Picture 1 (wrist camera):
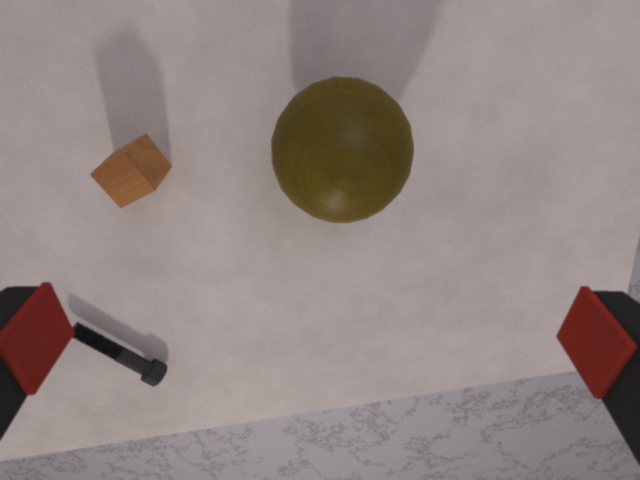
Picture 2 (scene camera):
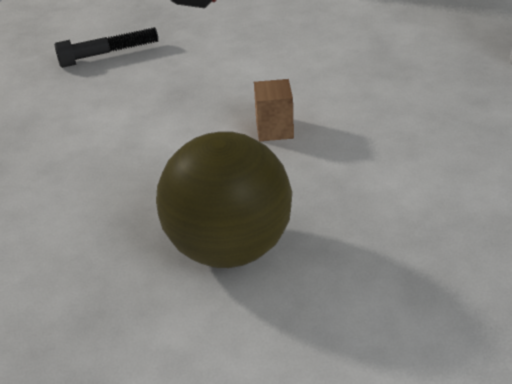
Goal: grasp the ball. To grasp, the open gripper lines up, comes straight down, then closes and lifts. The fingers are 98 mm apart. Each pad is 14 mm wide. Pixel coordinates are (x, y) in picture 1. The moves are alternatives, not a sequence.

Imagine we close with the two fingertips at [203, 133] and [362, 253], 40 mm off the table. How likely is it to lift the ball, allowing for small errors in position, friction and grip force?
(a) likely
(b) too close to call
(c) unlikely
c

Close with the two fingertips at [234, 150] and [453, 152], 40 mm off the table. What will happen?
It's held firmly, and lifts cleanly.

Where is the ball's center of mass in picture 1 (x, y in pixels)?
[341, 152]

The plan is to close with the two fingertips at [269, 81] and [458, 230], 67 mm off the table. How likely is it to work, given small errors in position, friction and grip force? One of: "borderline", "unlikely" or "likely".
unlikely

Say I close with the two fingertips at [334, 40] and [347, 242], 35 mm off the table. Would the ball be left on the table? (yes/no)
no

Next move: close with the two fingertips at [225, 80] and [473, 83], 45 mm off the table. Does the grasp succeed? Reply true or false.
false
